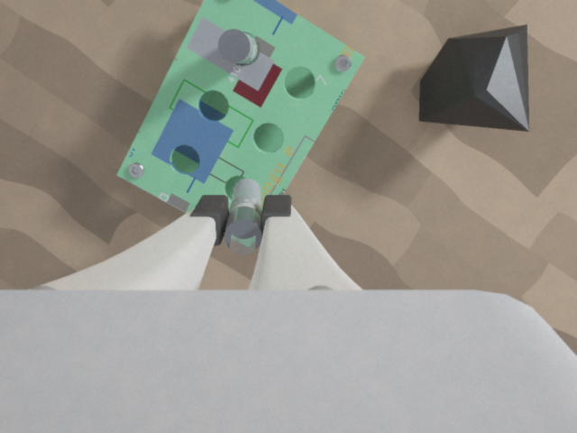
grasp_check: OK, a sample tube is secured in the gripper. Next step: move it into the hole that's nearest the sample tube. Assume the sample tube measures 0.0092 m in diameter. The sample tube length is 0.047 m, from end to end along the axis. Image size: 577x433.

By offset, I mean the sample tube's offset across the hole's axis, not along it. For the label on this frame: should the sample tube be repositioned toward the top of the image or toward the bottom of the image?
Bottom

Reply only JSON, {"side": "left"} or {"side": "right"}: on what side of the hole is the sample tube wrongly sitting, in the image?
{"side": "right"}

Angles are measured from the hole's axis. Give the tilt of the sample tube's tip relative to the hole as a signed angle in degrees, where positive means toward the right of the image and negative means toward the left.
-4°
